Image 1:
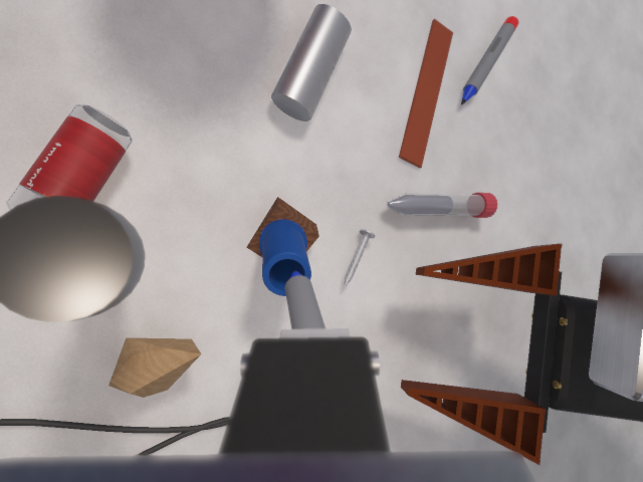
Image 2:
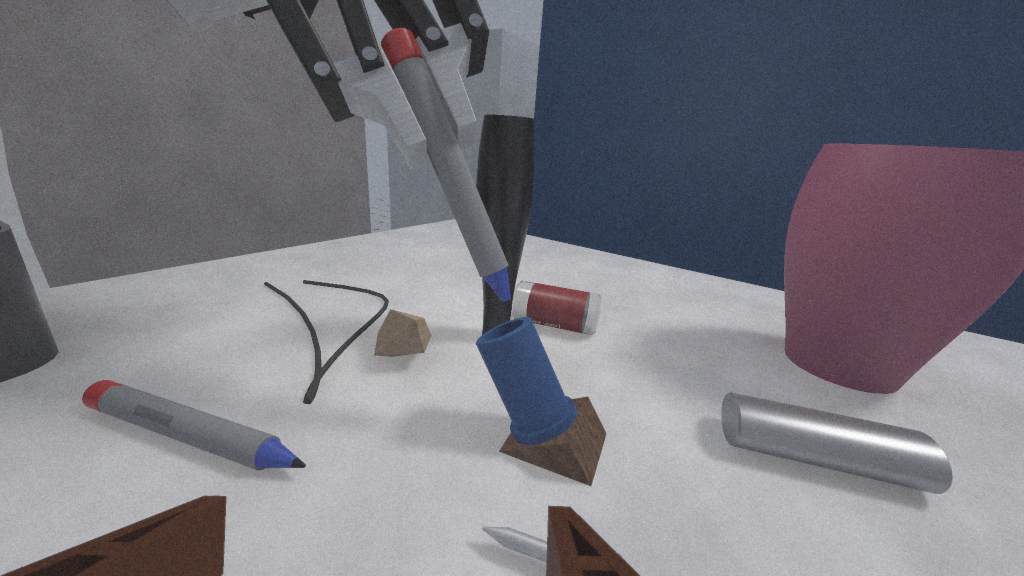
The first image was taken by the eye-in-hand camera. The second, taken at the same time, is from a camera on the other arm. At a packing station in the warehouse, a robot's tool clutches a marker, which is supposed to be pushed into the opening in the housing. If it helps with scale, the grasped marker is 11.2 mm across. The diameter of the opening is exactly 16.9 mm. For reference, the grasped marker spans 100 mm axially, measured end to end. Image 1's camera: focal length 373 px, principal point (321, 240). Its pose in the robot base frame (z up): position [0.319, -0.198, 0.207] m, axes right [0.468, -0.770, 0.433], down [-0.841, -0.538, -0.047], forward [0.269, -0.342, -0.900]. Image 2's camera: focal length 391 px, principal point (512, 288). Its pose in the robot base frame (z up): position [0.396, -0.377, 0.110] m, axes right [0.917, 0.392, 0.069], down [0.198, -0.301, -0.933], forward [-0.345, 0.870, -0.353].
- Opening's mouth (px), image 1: (287, 275)
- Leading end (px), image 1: (294, 270)
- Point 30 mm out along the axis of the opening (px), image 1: (291, 310)
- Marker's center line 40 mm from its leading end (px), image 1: (306, 320)
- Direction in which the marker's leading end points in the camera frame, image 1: [-0.17, -0.36, 0.92]
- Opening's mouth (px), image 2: (503, 329)
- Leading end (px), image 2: (510, 309)
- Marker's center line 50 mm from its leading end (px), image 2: (456, 181)
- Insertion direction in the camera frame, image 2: [0.40, 0.91, 0.13]
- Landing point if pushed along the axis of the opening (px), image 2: (517, 325)
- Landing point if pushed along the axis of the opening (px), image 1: (293, 264)

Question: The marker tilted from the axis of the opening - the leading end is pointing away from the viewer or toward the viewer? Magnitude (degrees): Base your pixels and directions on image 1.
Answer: Away, 0.8°

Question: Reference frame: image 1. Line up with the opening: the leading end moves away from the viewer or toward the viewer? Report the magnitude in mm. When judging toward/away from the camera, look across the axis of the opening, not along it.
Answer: Away, 5 mm

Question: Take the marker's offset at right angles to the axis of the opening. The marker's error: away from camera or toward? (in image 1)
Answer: Toward the camera.

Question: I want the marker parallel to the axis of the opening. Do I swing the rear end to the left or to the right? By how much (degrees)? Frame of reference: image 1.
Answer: Left, 1.8°

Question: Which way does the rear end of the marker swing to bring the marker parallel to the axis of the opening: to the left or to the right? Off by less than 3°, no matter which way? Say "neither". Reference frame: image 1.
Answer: neither

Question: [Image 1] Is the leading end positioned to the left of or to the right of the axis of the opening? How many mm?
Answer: Right, 4 mm
